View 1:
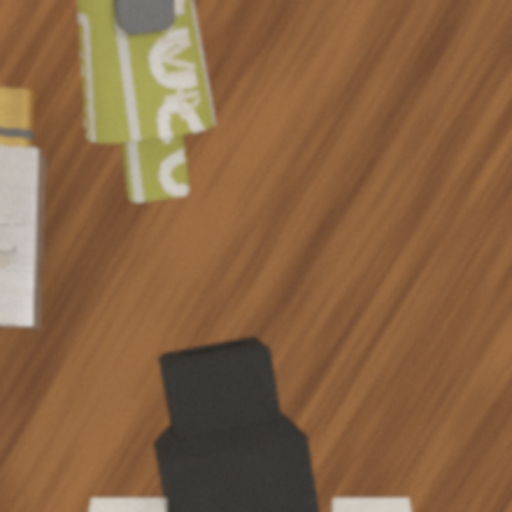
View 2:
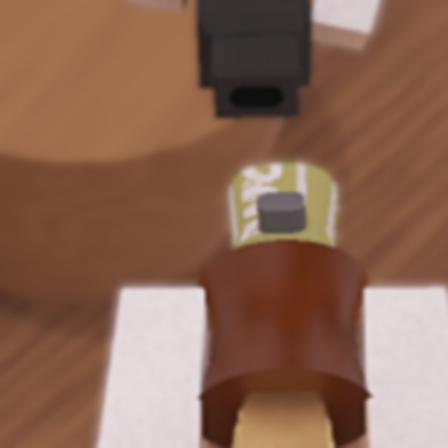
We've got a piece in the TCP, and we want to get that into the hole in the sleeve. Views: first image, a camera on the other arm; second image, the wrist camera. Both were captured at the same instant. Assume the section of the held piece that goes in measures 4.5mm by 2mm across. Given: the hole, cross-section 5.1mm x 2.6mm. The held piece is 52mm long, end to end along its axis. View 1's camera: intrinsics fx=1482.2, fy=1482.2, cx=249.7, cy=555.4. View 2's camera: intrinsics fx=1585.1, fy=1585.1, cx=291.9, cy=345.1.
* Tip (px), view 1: x=159, y=196
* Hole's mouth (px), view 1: x=212, y=348
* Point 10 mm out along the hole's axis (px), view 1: x=189, y=215
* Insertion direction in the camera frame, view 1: [0.16, 0.94, 0.29]
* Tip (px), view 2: x=283, y=173
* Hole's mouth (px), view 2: x=256, y=97
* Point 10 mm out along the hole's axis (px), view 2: x=259, y=166
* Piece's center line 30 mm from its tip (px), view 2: x=283, y=382
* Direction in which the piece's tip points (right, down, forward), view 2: [-0.01, -0.59, 0.81]
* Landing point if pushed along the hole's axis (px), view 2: x=278, y=91
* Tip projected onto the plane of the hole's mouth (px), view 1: x=187, y=354
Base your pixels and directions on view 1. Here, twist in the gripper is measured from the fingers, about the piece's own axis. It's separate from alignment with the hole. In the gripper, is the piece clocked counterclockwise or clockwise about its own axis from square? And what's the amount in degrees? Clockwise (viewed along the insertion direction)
Counterclockwise, 2°
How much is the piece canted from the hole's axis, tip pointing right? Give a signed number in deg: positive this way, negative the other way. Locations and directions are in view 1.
-3
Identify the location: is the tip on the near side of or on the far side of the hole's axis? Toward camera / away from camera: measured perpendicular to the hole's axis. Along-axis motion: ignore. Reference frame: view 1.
Near side
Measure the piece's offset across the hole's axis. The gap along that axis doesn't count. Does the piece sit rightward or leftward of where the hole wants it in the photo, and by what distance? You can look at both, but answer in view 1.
Leftward, 1.9 mm
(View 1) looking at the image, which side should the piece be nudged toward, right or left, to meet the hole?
right
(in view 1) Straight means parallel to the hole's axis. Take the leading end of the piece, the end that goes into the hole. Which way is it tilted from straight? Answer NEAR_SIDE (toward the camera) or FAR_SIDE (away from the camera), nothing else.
FAR_SIDE
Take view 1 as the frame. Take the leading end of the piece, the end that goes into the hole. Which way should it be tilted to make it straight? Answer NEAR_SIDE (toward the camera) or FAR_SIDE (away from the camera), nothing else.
NEAR_SIDE
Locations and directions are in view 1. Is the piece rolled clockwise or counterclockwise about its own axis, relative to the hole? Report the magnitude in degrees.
Counterclockwise, 2°
